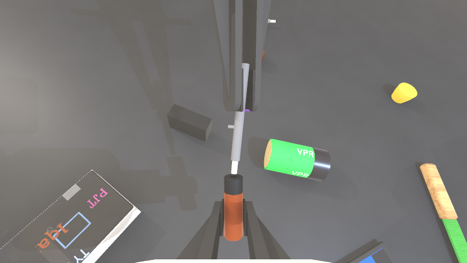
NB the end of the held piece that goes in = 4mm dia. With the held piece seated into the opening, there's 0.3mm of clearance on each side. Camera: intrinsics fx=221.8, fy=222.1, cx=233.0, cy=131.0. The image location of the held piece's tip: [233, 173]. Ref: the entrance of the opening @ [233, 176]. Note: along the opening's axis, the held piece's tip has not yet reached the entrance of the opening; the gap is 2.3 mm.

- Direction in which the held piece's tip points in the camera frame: [-0.09, 0.98, 0.15]
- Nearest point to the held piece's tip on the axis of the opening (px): [233, 173]
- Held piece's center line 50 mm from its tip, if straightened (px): [233, 99]
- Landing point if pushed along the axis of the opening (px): [233, 176]

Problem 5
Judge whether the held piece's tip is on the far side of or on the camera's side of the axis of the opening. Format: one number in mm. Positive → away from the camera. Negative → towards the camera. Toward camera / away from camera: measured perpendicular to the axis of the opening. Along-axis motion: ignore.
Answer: 0

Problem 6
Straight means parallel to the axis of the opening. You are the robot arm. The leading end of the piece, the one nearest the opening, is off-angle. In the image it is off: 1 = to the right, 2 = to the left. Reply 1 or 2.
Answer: 2

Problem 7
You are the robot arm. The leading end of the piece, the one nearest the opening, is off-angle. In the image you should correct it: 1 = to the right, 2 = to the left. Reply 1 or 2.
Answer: 1
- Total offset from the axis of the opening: 0 mm
